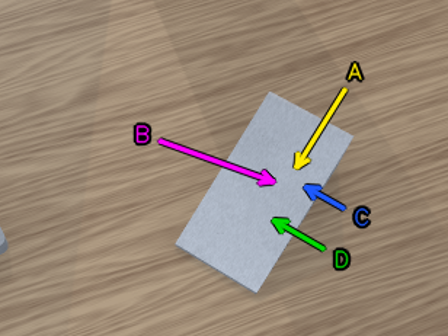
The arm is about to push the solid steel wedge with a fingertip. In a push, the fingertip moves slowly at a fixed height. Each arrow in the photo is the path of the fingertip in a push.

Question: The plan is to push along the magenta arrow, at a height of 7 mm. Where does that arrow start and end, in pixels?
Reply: From (160, 141) to (272, 181)

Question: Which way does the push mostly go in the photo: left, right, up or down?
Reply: right

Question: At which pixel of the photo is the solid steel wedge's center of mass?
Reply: (273, 178)

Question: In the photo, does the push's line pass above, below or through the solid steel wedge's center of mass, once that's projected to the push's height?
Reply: Through it

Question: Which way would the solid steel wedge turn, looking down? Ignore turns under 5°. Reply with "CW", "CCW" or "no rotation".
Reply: no rotation
